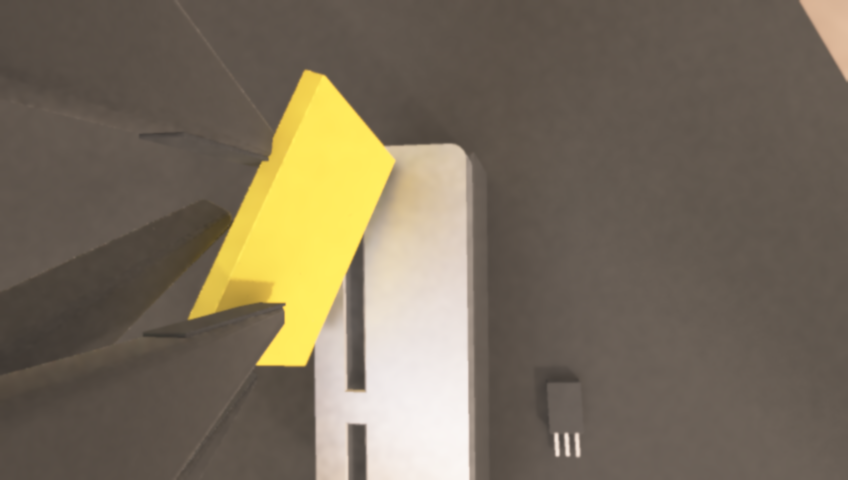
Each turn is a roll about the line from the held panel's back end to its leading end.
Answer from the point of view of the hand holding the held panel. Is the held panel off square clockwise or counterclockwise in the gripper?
clockwise
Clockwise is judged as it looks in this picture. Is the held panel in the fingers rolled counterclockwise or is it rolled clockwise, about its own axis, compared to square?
clockwise
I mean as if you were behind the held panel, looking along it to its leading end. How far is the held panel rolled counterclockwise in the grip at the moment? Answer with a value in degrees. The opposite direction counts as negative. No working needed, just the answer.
-21
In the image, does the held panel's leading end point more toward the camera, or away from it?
away
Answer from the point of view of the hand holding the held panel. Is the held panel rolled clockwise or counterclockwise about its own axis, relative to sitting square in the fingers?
clockwise
